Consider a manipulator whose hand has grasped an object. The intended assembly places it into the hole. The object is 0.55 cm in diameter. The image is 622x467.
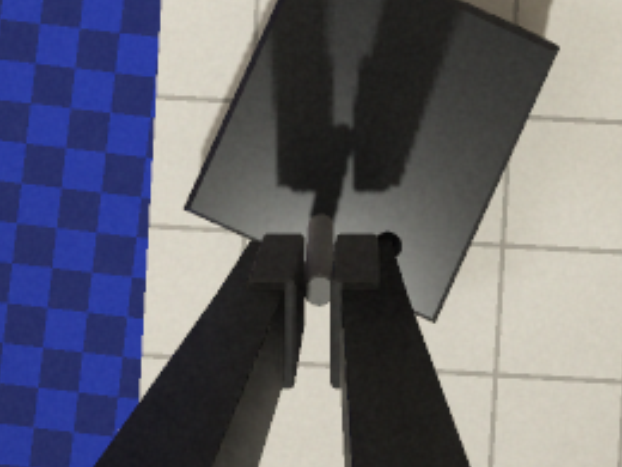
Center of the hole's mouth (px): (387, 246)
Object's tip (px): (320, 226)
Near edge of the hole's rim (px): (388, 232)
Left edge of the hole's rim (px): (374, 245)
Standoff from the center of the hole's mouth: 2 mm
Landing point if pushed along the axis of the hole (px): (321, 223)

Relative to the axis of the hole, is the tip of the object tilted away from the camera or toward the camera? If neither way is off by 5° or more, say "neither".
neither

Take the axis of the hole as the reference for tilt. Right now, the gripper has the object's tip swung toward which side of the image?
Left

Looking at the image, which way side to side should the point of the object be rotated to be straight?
Right

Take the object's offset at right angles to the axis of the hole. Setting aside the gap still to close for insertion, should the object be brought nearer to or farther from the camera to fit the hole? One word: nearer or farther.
farther

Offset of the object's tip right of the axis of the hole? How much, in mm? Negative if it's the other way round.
-14

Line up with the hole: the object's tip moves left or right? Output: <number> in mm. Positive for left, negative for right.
-14
